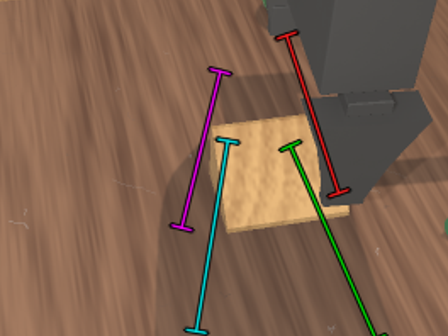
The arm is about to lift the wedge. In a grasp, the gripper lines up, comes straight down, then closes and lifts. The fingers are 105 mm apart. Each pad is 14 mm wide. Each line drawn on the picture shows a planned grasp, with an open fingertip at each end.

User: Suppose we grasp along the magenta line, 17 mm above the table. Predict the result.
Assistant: A finger catches its edge, and pushes it aside.
